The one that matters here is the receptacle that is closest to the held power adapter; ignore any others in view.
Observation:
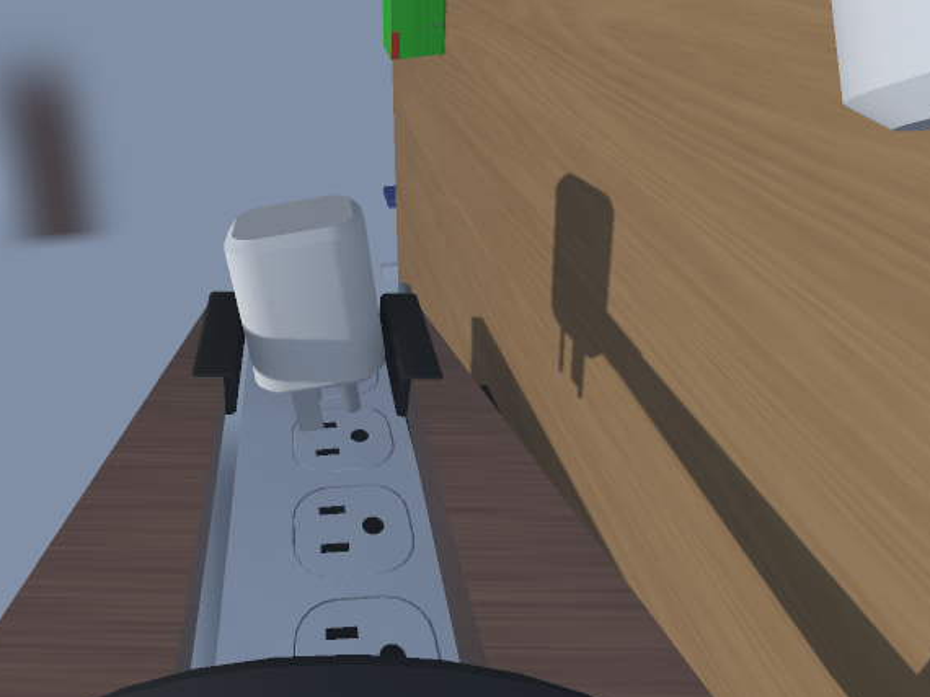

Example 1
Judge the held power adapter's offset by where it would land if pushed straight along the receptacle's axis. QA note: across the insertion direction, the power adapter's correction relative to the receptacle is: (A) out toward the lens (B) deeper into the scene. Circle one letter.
A
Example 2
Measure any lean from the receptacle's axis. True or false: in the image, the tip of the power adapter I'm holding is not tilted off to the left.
True
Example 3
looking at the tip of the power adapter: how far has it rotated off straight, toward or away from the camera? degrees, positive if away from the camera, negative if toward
-3°
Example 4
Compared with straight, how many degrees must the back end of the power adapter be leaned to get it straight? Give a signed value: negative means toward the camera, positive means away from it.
-3°
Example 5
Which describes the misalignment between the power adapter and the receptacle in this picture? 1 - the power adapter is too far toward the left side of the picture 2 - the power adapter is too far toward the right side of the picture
1
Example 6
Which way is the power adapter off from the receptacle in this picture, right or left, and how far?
Left, 2.9 mm
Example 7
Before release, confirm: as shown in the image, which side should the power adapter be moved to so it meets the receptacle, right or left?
Right
